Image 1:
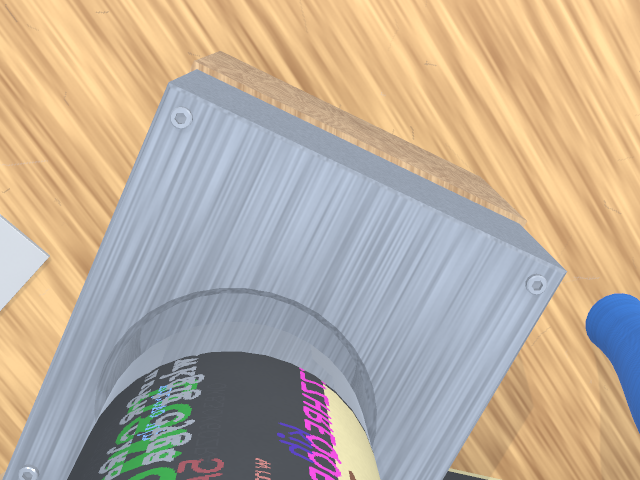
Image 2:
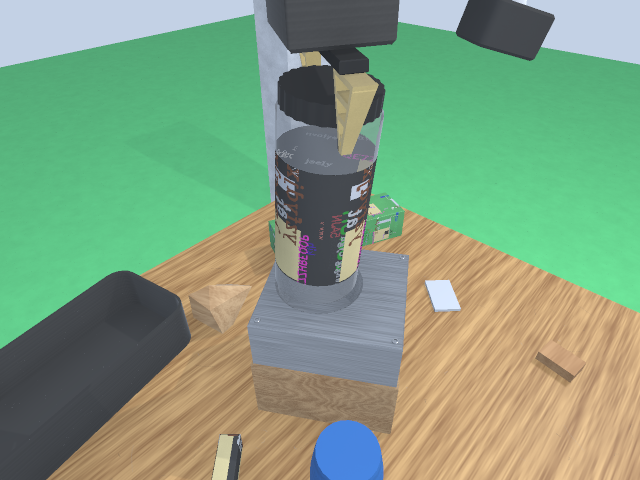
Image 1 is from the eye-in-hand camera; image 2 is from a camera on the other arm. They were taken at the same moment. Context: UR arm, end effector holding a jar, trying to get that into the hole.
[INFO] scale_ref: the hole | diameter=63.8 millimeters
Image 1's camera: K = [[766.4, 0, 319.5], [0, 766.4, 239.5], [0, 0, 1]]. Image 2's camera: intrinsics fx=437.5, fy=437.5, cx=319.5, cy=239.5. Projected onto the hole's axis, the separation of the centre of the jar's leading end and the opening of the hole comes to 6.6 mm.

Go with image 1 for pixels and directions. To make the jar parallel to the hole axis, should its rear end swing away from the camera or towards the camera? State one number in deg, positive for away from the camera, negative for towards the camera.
+4

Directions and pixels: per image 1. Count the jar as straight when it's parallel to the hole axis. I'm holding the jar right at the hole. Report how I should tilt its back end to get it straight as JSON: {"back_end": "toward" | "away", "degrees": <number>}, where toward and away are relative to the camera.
{"back_end": "away", "degrees": 4}

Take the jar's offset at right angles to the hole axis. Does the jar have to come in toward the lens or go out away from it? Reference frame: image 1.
in

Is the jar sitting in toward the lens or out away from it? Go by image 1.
out

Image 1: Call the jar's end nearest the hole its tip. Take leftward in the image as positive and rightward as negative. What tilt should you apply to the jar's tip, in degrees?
-2°

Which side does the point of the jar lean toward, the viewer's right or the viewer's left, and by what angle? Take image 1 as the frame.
The viewer's left, 2°
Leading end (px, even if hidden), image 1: [233, 445]
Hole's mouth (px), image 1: [236, 420]
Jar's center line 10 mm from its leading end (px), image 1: [231, 466]
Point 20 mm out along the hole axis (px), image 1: [227, 467]
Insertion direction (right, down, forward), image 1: [-0.01, -0.28, 0.96]
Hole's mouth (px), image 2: [319, 280]
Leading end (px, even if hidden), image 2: [315, 275]
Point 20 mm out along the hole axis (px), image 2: [318, 261]
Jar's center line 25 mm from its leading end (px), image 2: [317, 250]
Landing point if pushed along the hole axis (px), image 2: [315, 281]
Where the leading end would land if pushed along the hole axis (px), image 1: [236, 430]

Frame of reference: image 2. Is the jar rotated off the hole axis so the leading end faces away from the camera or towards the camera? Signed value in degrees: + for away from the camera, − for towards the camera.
+2

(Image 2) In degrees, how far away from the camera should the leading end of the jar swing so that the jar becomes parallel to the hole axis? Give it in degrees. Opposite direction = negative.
-2
